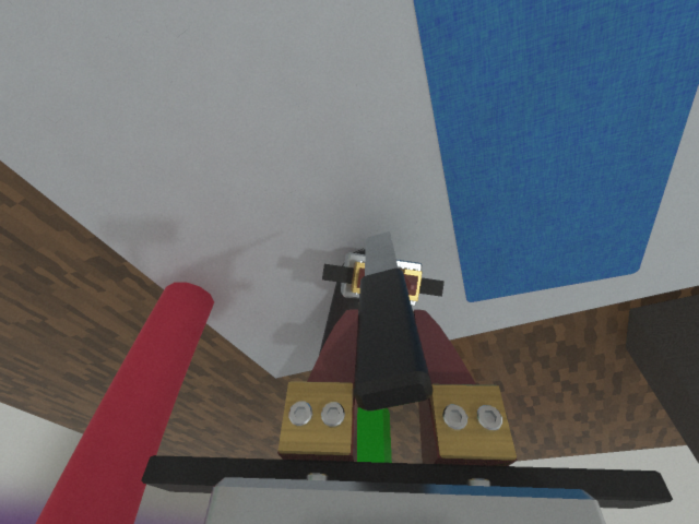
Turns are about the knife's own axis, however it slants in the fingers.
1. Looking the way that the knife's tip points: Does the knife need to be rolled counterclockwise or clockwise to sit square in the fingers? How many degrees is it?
Clockwise, 16 degrees
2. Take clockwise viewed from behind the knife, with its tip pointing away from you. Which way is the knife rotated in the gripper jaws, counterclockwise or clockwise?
Counterclockwise
